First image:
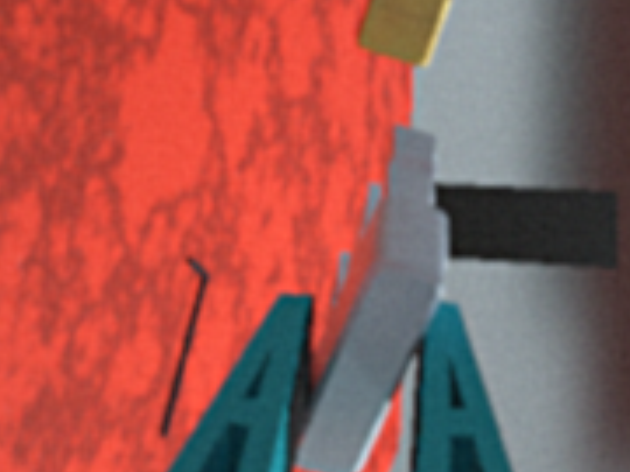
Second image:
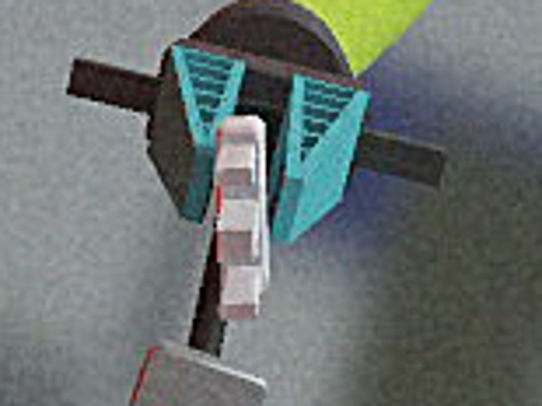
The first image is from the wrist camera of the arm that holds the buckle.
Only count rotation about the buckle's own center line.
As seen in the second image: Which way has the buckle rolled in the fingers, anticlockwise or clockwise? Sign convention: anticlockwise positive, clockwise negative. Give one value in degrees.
16

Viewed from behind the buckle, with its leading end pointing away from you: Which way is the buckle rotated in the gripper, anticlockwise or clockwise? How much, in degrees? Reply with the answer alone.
Clockwise, 16 degrees

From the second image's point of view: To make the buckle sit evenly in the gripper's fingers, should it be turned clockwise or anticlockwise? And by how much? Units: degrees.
Clockwise, 16 degrees

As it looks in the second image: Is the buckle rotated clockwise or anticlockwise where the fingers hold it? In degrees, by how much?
Anticlockwise, 16 degrees
